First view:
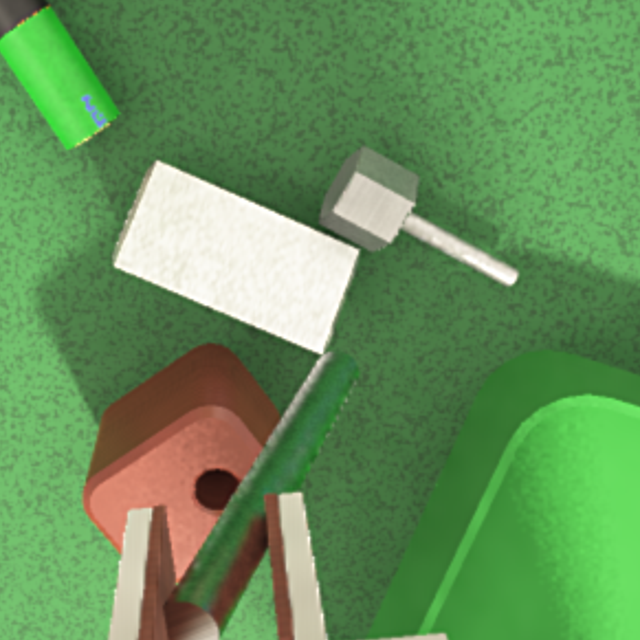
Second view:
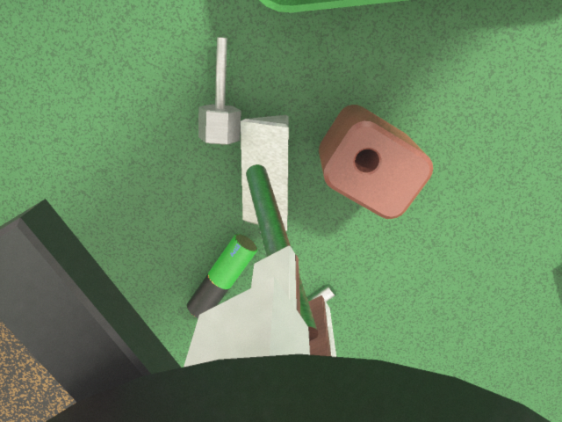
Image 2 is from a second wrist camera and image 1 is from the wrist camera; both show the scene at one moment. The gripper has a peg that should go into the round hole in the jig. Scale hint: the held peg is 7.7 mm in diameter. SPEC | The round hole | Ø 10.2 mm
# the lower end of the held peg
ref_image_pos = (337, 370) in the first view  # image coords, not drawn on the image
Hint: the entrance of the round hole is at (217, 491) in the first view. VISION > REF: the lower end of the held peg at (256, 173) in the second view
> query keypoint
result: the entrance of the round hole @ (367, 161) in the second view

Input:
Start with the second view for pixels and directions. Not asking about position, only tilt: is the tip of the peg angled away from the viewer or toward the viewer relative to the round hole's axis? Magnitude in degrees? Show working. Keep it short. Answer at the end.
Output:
Tip at (256, 173)
30 mm back along its center line: (271, 226)
If it were straight, that would be at (250, 203)
The difference has a component of 28.6 px away from the viewer
At about 3.04 px/mm, that's 28.6 / 3.04 = 9.4 mm
Its rear end leans asin(9.4 / 30) = 18° that way, so its tip points toward the viewer
So: 18° toward
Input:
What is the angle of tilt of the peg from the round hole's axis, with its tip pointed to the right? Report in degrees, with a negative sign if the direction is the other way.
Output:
-9
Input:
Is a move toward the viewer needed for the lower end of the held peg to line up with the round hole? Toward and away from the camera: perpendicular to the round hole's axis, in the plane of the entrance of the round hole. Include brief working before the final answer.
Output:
The second view: tip at (256, 173), round hole at (367, 161)
The first view: tip at (337, 370), round hole at (217, 491)
Let g be the gap along the axis, d the offset away from the second view's camera, and s the offset to the right in the second view
s ≈ -42.7 mm
In the second view it looks -14.7 mm out along the axis: 0.31 g + 0.9 d + 0.31 s = -14.7
In the first view it looks -21.0 mm out along the axis: 0.47 g - 0.21 d + 0.86 s = -21.0
Solving: g = 28.4 mm, d = -11.4 mm
So: no
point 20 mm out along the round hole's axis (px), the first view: (217, 539)
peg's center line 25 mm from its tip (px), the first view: (299, 437)
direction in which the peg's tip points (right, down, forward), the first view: [0.35, -0.42, 0.84]
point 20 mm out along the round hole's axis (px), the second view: (375, 176)
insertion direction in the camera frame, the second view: [0.01, -0.37, 0.93]
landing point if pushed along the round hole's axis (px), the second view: (260, 152)
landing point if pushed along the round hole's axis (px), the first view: (321, 319)
